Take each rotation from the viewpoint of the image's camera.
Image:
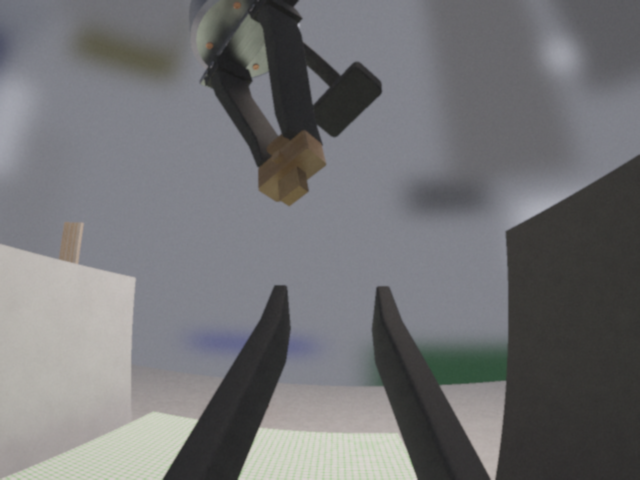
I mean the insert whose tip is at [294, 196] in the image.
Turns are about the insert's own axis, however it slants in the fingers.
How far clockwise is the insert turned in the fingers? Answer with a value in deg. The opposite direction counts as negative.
+9
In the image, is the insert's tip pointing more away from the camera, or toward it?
toward
